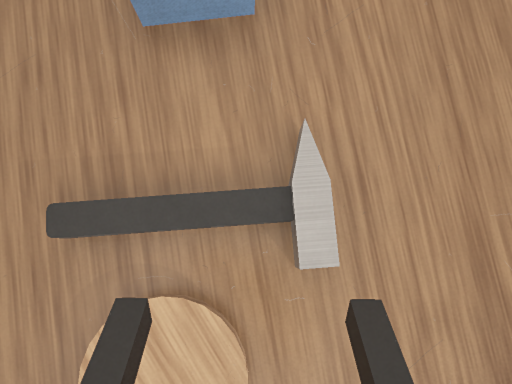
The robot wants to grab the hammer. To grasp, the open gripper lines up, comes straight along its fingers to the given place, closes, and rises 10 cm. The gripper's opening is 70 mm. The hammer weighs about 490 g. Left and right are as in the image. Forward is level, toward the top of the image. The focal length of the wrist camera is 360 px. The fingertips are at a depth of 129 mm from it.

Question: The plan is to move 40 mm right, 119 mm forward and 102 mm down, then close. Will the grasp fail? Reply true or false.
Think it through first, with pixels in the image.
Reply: Open fingertips: (257, 101) and (359, 103)
Their height above the table: 32 mm
Way in: clear.
Between the pads: nothing. They close 5 mm to the side of it.
Answer: true
